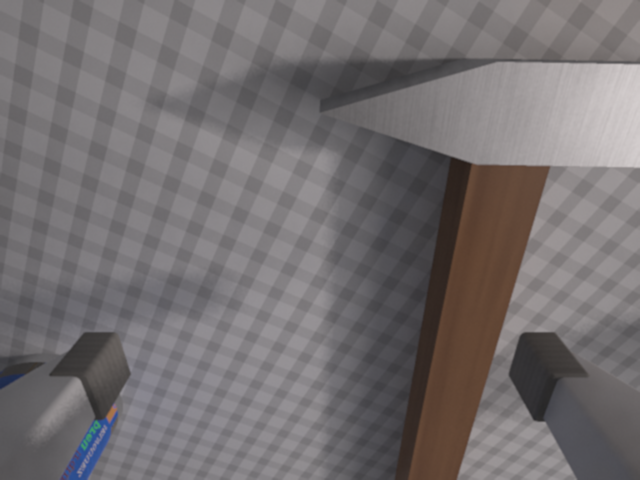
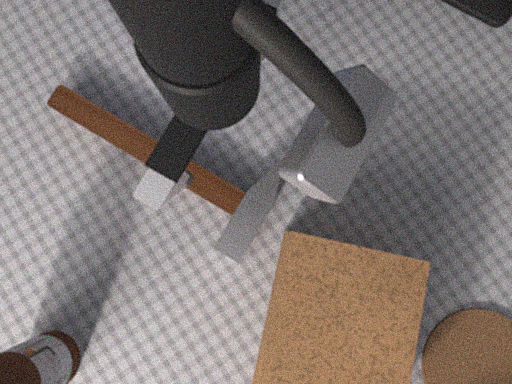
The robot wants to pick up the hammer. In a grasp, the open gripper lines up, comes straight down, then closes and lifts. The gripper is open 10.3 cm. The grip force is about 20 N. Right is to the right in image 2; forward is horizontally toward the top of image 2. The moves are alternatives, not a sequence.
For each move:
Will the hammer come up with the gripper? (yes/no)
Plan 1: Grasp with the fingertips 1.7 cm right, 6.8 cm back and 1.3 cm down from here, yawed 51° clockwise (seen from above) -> no
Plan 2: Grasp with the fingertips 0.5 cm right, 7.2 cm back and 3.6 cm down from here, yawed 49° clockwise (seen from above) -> yes
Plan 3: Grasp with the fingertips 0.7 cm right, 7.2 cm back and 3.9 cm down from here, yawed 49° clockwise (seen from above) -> yes
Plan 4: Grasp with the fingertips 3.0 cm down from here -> no
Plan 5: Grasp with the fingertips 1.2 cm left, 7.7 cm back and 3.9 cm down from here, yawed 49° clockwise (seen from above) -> no
